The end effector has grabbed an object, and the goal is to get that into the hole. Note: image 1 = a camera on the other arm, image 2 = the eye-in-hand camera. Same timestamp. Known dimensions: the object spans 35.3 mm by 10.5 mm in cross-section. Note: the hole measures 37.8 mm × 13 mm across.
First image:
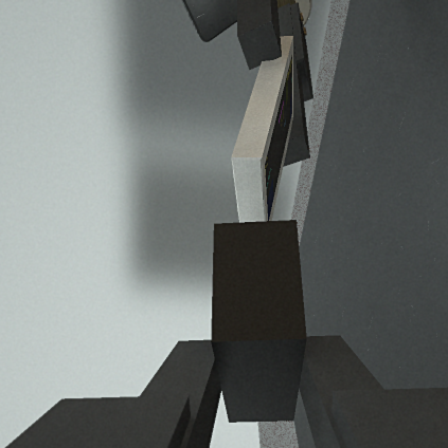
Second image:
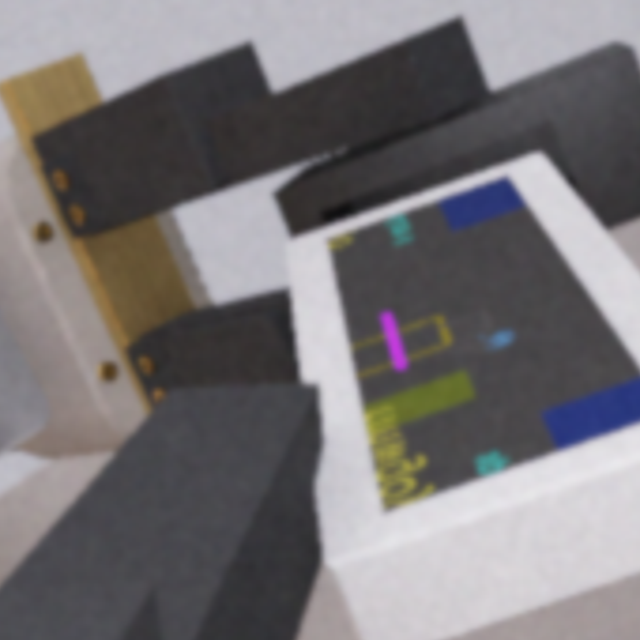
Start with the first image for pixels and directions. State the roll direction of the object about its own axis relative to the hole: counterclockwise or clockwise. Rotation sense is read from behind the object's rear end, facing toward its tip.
clockwise

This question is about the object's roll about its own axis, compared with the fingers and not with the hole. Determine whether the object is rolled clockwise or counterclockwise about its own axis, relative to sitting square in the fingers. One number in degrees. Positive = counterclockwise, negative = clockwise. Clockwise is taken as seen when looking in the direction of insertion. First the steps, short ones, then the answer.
Across its tip, its midline runs from (238, 203) to (263, 204)
Square in the fingers, that would run from (238, 206) to (262, 201)
So it's rolled about 14° counterclockwise
Answer: 14

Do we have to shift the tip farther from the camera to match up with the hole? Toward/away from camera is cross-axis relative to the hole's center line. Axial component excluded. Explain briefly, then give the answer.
Tip at (250, 204), hole at (256, 276)
Gap along the axis ≈ 31.9 mm
Pushed straight in, it lands at (252, 272)
Its miss has a component of 3.6 px closer to the camera
Scale that way ≈ 1.92 px/mm
Offset = 3.6 / 1.92 = 1.9 mm
Answer: yes

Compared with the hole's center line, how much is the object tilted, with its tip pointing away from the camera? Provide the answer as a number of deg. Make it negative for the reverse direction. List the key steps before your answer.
Tip at (250, 204)
50 mm back along its center line: (269, 129)
If it were straight, that would be at (248, 117)
The difference has a component of 11.7 px farther from the camera
At about 2.27 px/mm, that's 11.7 / 2.27 = 5.2 mm
Its rear end leans asin(5.2 / 50) = 6° that way, so its tip points closer to the camera
Answer: -6

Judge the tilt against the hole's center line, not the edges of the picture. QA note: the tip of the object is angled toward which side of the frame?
Left

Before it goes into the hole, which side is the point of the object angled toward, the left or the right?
It's angled toward the left.

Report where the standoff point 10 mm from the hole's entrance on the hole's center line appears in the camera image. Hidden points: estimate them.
(255, 253)

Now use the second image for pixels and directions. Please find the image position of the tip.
(424, 233)

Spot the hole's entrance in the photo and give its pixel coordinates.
(450, 206)

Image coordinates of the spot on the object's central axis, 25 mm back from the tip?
(448, 289)

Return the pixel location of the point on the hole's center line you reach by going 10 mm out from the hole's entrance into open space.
(447, 215)

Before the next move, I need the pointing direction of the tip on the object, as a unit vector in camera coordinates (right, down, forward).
[-0.13, -0.41, 0.90]

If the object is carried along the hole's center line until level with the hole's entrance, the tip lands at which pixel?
(435, 203)

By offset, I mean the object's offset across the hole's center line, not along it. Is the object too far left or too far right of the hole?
left

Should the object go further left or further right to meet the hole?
right
